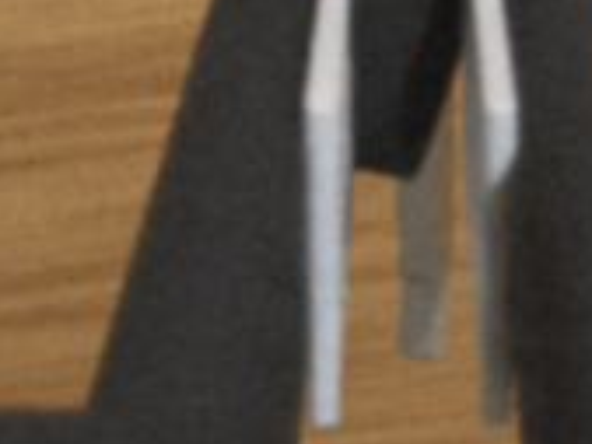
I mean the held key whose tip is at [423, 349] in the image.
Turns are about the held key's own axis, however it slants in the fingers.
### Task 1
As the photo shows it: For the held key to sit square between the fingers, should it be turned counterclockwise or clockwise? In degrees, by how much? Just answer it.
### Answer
15° counterclockwise

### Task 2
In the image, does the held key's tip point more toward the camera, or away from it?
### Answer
Away
